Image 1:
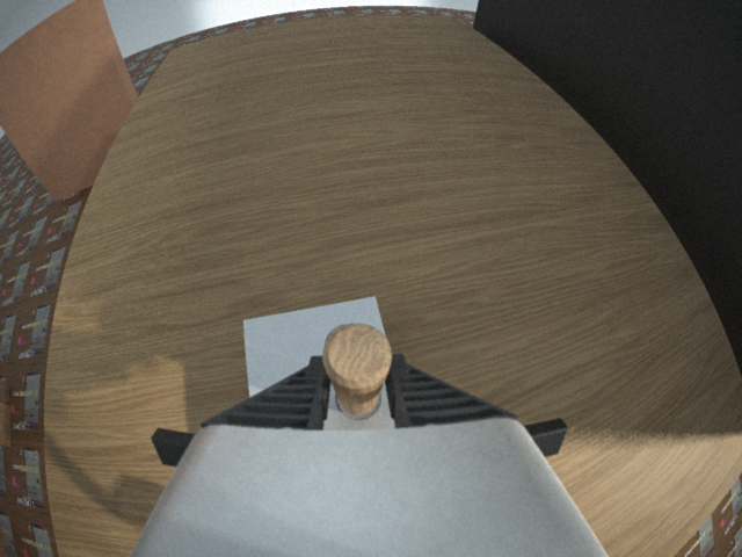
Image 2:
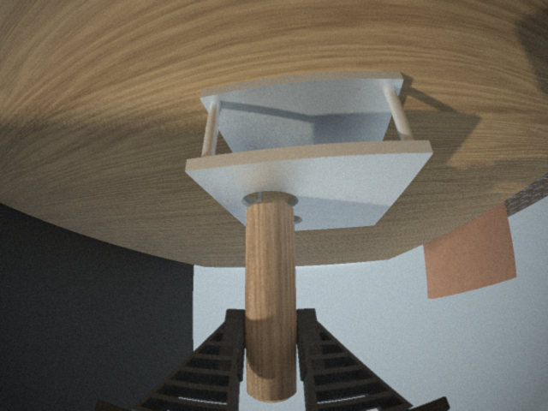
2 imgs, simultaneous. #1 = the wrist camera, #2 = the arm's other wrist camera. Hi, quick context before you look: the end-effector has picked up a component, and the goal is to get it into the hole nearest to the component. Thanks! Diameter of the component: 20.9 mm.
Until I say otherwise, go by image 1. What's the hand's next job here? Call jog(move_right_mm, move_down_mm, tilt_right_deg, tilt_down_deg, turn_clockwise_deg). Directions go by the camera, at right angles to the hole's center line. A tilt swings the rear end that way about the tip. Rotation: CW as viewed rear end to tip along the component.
jog(0.0, 0.4, 0, 0, 0)

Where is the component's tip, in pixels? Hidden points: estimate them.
(358, 396)

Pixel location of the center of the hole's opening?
(358, 397)

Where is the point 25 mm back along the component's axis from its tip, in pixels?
(358, 388)

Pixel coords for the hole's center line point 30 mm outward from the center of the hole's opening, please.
(358, 387)

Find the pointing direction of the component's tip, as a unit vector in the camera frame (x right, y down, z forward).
[-0.03, 0.49, 0.87]

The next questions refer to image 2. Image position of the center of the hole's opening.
(270, 201)

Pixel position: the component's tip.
(270, 206)

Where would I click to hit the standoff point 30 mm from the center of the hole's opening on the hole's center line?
(270, 270)

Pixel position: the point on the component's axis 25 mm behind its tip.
(270, 263)

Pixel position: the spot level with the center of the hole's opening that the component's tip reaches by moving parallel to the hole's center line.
(270, 202)

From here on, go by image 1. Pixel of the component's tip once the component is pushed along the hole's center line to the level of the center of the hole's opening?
(358, 397)
